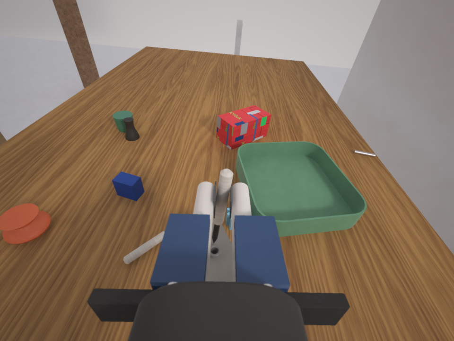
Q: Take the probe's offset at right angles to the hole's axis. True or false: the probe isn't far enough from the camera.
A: False

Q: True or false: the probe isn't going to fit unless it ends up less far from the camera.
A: True

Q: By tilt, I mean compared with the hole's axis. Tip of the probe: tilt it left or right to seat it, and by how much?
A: Right by 7°
